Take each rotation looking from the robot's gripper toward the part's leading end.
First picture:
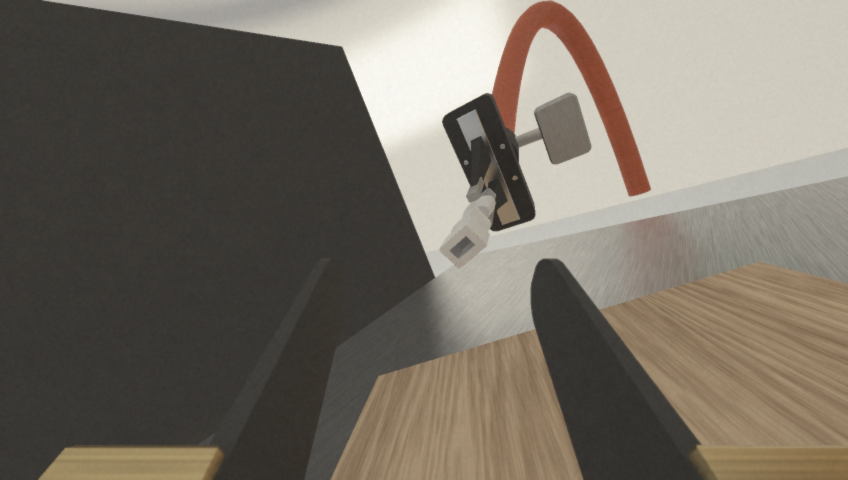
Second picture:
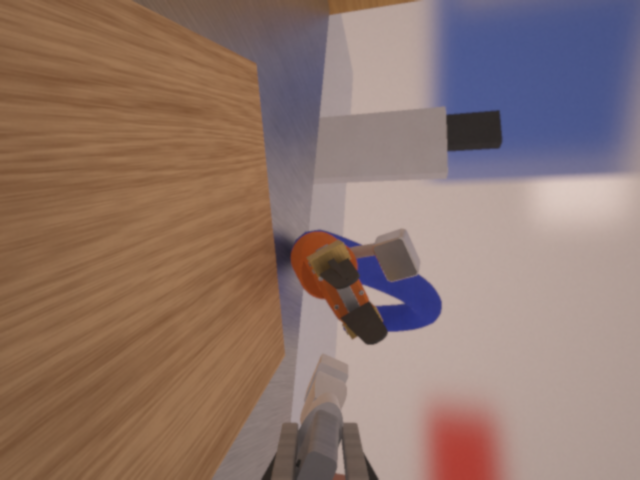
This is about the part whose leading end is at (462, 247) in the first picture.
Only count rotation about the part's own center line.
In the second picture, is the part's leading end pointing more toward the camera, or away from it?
away
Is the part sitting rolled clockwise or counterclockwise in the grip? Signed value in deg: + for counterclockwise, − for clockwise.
-22.7
